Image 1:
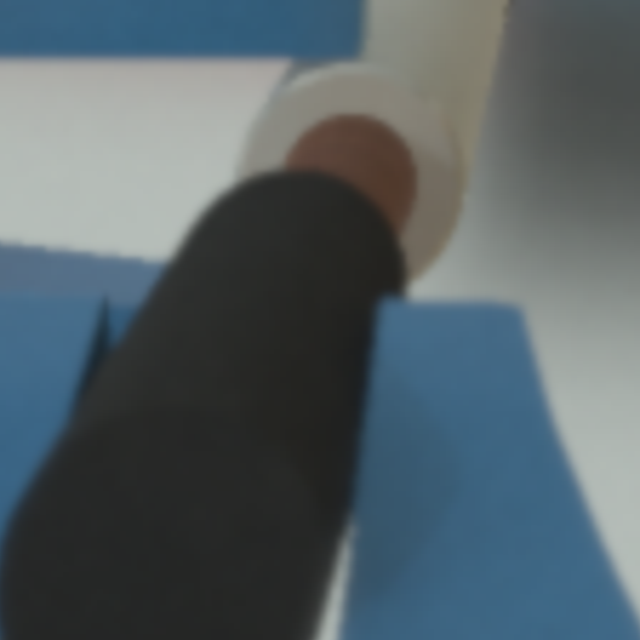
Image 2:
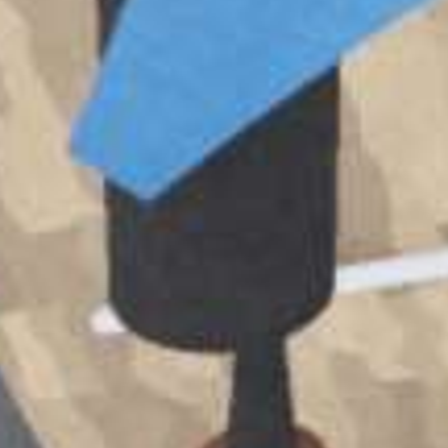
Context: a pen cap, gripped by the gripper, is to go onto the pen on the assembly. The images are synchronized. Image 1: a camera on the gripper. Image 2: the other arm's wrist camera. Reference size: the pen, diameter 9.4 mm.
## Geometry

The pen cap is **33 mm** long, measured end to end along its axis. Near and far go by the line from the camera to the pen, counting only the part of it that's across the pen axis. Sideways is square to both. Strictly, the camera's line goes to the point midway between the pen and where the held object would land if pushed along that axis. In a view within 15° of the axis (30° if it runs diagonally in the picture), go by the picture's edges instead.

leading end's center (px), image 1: (290, 291)
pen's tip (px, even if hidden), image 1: (293, 315)
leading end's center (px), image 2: (224, 289)
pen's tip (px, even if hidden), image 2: (260, 328)
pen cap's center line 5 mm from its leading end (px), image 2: (223, 216)
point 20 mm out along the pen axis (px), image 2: (257, 24)
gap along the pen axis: 2.6 mm
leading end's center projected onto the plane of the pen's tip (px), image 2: (224, 326)
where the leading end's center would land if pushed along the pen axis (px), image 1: (297, 275)

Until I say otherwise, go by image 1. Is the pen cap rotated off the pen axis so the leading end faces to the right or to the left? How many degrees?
0°

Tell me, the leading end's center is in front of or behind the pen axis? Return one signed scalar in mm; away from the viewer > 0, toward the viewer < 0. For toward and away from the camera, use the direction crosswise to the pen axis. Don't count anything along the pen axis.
-2.0

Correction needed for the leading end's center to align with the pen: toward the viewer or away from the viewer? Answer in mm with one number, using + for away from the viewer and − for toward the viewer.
2.0
